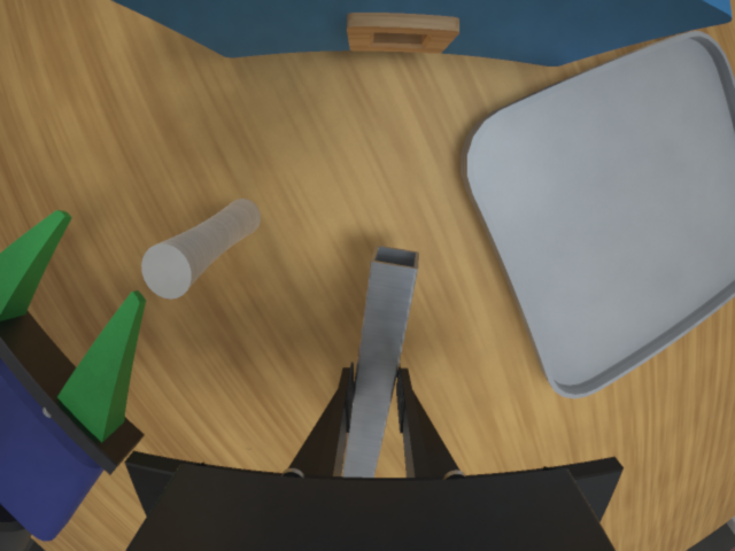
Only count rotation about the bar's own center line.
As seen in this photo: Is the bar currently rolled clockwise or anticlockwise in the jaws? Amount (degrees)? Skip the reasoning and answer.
7° clockwise
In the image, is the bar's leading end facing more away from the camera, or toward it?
Toward
